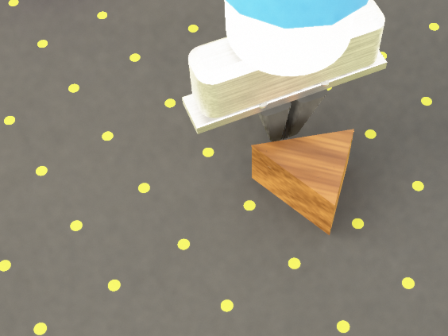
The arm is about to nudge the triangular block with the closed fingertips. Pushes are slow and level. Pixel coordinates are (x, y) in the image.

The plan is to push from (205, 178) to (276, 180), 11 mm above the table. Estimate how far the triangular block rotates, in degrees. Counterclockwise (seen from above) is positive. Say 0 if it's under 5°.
-26
